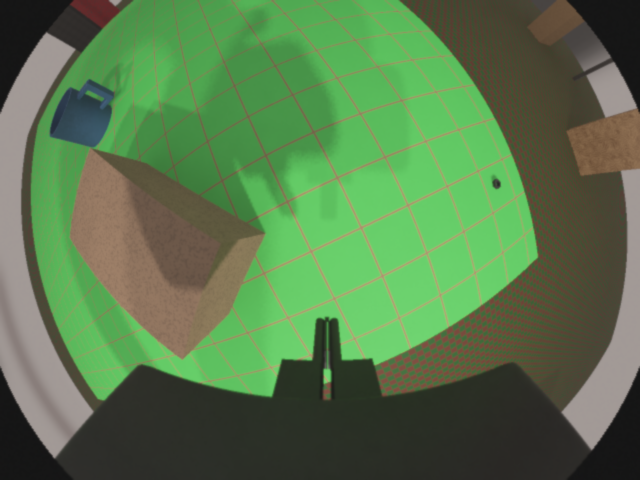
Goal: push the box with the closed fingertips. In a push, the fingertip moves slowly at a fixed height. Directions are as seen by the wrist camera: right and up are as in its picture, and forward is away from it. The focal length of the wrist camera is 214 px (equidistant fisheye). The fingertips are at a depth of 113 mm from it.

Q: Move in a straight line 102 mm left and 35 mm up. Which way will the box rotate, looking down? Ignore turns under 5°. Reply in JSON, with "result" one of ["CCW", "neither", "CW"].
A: {"result": "neither"}

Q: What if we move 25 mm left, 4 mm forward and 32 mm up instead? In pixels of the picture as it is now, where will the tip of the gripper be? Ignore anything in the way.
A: (281, 269)

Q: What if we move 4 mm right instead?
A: (333, 325)

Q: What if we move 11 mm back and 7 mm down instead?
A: (327, 345)

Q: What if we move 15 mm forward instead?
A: (326, 316)

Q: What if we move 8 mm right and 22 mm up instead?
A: (341, 287)

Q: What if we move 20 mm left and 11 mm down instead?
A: (292, 341)

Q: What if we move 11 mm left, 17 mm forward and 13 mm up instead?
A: (307, 296)
